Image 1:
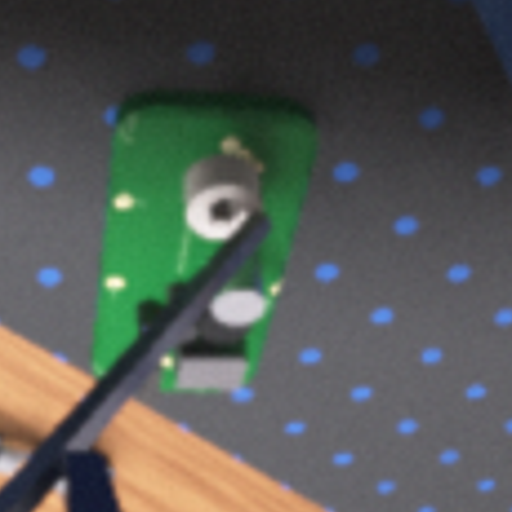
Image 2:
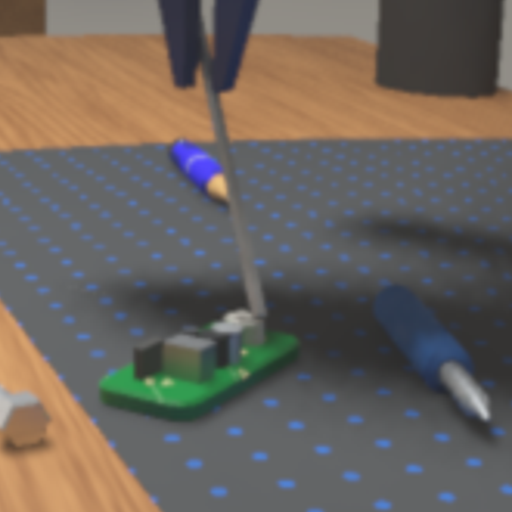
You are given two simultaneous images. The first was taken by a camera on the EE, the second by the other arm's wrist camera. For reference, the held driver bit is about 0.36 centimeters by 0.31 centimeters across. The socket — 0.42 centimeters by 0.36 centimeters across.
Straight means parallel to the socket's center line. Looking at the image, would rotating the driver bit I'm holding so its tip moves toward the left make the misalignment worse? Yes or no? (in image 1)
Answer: No
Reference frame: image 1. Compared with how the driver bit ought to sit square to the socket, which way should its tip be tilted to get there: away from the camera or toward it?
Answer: Toward it
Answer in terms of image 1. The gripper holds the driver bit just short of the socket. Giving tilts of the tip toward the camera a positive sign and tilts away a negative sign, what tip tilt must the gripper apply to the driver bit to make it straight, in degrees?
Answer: +28°
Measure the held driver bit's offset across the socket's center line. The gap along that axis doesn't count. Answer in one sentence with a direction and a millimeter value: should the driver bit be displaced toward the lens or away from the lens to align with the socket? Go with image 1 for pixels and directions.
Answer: It should be displaced 1 mm toward the lens.
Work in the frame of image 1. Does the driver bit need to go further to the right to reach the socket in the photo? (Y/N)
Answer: N
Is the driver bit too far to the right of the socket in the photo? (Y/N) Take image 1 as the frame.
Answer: Y
